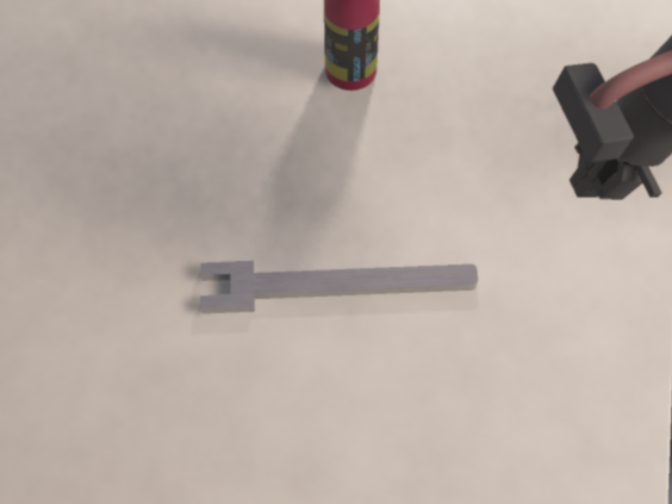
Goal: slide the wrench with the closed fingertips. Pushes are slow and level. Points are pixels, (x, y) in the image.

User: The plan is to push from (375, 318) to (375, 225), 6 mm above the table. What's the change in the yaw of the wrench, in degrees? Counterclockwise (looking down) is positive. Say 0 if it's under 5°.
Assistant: 35

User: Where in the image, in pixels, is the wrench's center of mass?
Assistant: (326, 283)

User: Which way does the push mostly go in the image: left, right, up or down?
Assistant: up
